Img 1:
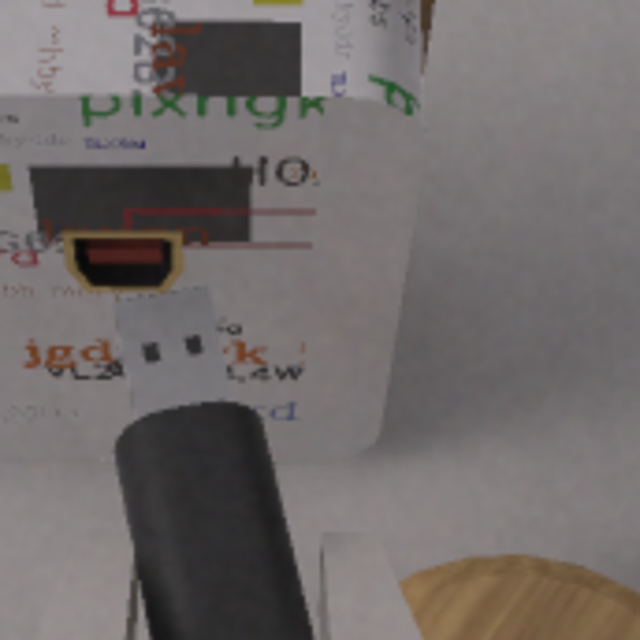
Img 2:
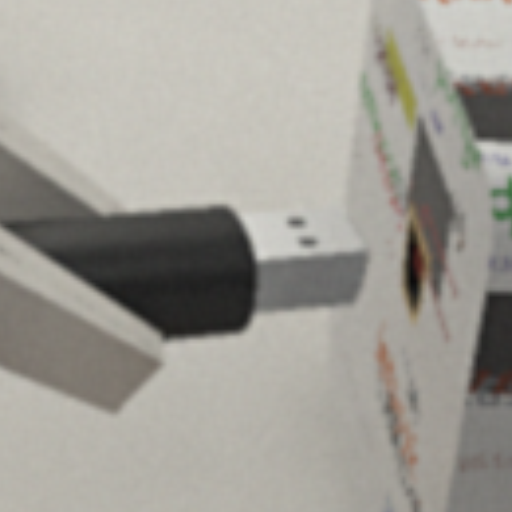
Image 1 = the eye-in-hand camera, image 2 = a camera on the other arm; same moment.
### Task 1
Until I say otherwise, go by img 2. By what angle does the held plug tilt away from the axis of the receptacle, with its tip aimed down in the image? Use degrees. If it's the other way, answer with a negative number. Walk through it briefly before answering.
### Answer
Tip at (351, 258)
20 mm back along its center line: (159, 275)
If it were straight, that would be at (151, 256)
The difference has a component of 19.0 px down in the image
At about 10.24 px/mm, that's 19.0 / 10.24 = 1.9 mm
Its tail end leans asin(1.9 / 20) = 5° that way, so its tip points up in the image
Answer: -5
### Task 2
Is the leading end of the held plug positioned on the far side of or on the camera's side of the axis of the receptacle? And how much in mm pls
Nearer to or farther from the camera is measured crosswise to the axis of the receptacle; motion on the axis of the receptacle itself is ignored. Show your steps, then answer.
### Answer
Img 2: tip at (351, 258), receptacle at (413, 269)
Img 1: tip at (161, 315), receptacle at (124, 263)
Let g be the gap along the axis, d the offset away from img 2's camera, and s the offset downward in img 2
s ≈ -1.1 mm
In img 2 it looks 6.2 mm out along the axis: 0.98 g + 0.22 d = 6.2
In img 1 it looks 3.3 mm across the axis (right is positive): -0.79 d + 0.61 s = 3.3
Solving: g = 7.5 mm, d = -5.0 mm
Answer: 5.0 mm to the camera's side
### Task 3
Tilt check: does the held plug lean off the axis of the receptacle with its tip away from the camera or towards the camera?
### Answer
away
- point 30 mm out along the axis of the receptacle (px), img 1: (112, 577)
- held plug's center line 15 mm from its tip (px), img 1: (194, 469)
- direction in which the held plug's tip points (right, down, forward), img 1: [-0.19, -0.88, 0.44]
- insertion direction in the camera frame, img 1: [0.02, -0.91, 0.42]
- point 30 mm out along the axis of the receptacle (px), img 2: (122, 267)
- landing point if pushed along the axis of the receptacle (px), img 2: (424, 258)
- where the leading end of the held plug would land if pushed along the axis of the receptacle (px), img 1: (163, 240)
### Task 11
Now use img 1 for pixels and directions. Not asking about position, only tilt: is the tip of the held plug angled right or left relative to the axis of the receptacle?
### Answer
left
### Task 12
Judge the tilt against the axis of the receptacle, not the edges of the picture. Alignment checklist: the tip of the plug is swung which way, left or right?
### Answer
left
